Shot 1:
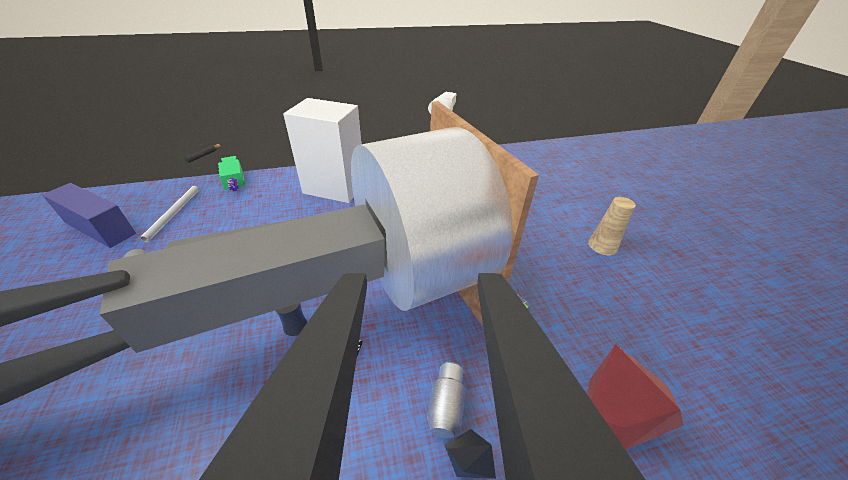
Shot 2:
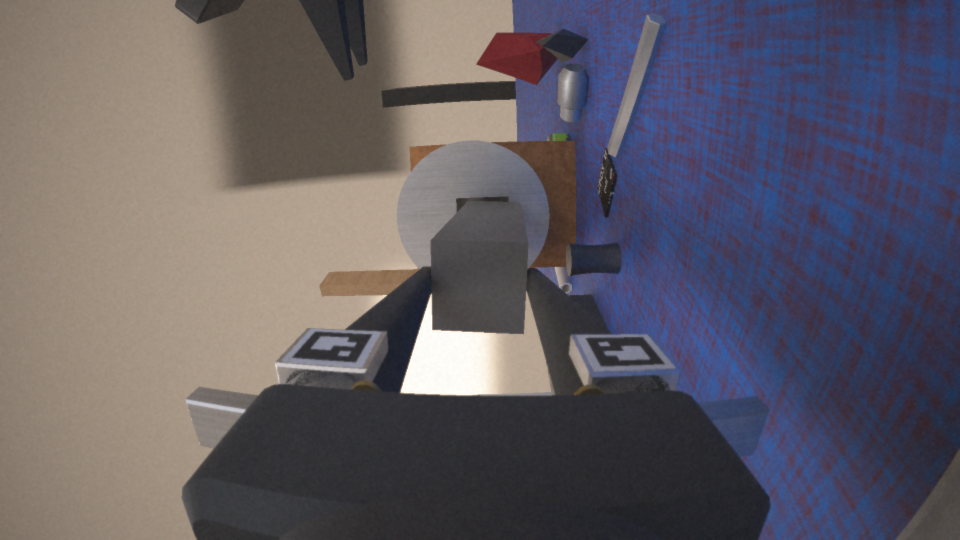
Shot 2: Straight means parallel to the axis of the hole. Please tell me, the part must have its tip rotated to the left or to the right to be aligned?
To the left.
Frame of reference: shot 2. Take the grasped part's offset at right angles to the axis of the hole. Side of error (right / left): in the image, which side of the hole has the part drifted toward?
Right
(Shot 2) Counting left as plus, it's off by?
-7 mm
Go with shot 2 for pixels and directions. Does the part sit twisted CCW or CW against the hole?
It sits twisted 3° CW.
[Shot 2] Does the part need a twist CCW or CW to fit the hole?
It needs a 3° twist CCW.
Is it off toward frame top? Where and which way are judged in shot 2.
No
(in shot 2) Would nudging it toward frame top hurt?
No
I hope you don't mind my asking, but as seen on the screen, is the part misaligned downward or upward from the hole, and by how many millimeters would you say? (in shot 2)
Downward, 2 mm
